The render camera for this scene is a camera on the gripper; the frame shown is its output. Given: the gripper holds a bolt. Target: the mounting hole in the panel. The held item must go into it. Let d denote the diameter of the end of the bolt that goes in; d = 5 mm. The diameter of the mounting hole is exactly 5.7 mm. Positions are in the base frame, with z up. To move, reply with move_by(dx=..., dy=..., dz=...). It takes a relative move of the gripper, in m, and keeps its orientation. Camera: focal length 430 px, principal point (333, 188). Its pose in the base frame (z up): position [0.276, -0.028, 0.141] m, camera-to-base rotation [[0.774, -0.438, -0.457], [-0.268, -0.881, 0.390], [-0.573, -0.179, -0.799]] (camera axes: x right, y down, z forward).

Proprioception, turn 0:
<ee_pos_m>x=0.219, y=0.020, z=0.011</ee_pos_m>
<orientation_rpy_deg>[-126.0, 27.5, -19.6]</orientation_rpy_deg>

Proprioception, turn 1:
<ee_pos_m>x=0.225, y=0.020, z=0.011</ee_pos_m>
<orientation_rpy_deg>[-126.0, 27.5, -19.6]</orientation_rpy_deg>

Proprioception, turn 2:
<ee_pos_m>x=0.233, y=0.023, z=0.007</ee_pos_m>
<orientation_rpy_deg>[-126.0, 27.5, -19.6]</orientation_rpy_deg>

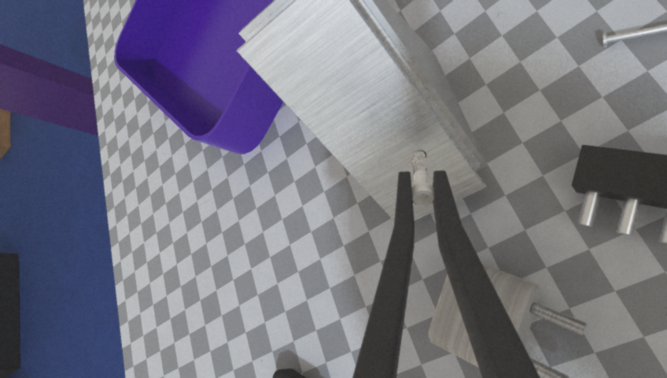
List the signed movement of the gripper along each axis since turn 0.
x=0.014, y=0.003, z=-0.004
